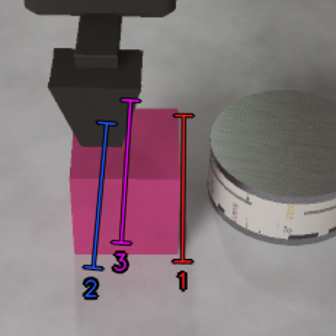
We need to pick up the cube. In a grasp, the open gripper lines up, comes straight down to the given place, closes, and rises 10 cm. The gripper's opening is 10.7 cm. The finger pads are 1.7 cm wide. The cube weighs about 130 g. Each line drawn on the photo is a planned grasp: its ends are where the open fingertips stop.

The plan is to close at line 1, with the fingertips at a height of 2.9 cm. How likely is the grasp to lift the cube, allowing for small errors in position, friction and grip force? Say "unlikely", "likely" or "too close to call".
likely
